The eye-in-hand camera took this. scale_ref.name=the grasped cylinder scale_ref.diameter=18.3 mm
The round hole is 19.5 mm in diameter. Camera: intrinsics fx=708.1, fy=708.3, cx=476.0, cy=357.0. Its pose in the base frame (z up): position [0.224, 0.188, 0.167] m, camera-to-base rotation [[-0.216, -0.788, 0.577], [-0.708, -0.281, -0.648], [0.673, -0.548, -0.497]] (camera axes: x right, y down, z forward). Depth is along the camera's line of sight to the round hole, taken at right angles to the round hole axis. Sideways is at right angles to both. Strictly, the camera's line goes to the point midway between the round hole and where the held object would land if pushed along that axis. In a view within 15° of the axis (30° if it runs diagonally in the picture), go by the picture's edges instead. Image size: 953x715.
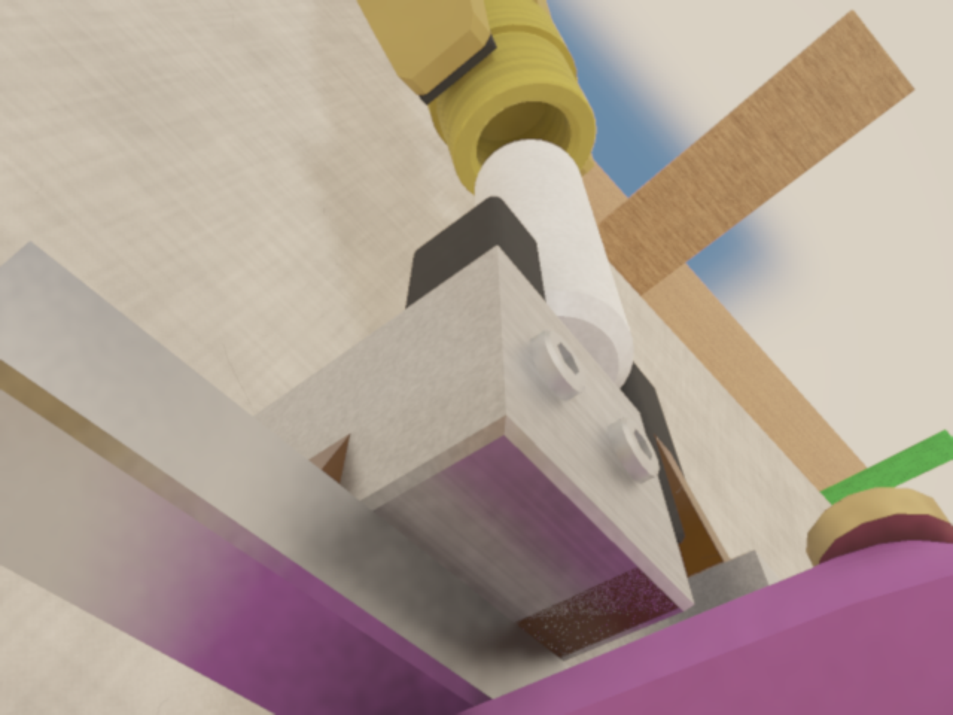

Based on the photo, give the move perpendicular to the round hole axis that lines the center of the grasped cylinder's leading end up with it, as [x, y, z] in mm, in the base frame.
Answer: [0.0, -9.0, -1.6]

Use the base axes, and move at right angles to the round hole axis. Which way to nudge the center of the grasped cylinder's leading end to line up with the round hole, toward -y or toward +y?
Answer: -y

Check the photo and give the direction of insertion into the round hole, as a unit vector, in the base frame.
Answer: [1.00, 0.00, -0.01]

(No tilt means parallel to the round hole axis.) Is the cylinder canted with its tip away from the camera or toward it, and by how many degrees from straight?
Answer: Tip away from the camera, 21°

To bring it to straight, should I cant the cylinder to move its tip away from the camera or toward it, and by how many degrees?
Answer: Tip toward the camera, 21°

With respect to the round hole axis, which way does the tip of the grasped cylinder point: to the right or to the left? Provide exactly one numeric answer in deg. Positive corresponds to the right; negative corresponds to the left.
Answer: 5

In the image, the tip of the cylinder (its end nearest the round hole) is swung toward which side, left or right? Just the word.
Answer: right

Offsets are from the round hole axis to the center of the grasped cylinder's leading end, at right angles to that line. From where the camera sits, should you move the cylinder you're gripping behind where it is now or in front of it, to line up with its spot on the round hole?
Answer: Behind

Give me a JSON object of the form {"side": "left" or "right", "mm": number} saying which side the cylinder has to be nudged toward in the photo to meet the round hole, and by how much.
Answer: {"side": "right", "mm": 2.4}

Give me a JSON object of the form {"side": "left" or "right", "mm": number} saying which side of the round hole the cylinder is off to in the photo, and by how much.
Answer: {"side": "left", "mm": 2.4}
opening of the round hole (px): (525, 149)
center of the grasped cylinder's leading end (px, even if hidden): (527, 188)
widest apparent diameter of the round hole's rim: 100 px
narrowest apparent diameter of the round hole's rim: 77 px
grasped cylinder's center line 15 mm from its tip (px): (533, 226)
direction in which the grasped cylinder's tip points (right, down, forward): [0.00, -0.58, 0.81]
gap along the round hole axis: 1.99 cm
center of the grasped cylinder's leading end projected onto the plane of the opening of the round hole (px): (500, 120)
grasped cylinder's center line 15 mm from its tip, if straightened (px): (552, 249)
